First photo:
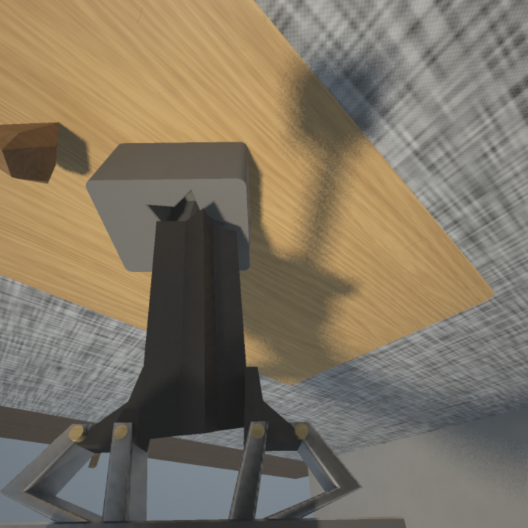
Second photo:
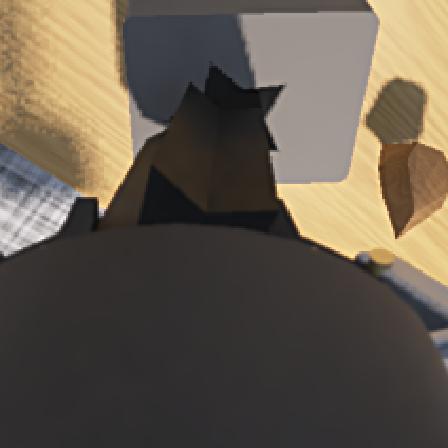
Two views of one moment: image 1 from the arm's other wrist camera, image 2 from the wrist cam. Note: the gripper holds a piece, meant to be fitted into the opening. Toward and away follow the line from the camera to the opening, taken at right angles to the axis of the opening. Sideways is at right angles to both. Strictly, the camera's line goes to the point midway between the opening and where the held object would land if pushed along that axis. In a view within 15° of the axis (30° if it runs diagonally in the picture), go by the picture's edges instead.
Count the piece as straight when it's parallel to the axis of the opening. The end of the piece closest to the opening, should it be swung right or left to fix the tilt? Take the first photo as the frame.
It should be swung right.
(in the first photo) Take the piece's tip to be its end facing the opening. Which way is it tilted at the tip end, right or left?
left
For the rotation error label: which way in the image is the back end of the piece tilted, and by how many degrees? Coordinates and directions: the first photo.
Right, 11°
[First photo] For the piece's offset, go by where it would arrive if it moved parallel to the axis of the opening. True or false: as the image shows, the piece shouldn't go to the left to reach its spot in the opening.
False
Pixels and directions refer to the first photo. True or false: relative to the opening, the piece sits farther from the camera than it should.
False
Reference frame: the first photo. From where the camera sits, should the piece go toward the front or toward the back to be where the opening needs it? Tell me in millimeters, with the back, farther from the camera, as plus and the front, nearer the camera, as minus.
+5.1 mm
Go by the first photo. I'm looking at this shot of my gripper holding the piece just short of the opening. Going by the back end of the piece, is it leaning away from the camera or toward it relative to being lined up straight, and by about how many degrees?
Away from the camera, 14°
